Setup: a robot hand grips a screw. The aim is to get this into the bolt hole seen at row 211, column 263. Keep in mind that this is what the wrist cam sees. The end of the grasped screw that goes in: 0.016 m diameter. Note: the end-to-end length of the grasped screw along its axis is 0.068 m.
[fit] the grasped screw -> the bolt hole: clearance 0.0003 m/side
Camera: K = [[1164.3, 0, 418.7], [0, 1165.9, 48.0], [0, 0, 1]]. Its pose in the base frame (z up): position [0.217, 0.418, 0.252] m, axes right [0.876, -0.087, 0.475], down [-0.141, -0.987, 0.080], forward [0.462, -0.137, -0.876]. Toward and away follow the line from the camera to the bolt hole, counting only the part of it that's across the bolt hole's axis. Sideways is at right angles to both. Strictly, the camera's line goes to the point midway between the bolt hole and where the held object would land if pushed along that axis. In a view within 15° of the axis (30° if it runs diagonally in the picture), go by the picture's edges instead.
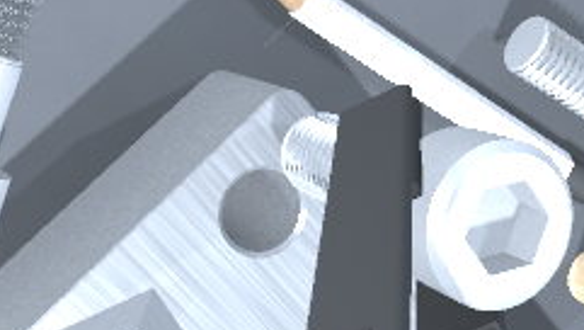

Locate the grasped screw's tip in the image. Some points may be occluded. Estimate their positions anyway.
(317, 152)
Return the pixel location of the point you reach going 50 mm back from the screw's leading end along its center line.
(445, 202)
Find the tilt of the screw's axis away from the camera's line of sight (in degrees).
25 degrees
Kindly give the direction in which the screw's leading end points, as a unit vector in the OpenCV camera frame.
[-0.47, -0.08, 0.88]
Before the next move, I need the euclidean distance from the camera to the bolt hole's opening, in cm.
23.3 cm
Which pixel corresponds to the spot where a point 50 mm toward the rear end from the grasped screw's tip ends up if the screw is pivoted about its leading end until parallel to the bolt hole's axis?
(445, 202)
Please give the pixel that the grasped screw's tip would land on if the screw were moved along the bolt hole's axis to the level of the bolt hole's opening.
(301, 146)
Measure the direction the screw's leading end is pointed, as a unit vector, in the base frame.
[0.00, 0.00, -1.00]
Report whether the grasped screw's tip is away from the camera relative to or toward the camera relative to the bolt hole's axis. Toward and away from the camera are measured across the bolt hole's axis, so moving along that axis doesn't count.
Away
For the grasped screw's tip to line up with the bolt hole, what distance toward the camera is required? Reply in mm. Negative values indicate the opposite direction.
1.2
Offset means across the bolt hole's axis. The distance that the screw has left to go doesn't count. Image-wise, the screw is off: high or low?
High
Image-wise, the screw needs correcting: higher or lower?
Lower
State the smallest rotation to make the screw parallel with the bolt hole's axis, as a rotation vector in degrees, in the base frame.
[0, 0, 0]
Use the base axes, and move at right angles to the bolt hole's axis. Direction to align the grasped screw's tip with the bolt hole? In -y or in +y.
-y
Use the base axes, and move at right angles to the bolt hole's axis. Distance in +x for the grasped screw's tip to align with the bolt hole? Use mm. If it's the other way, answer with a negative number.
-9.4
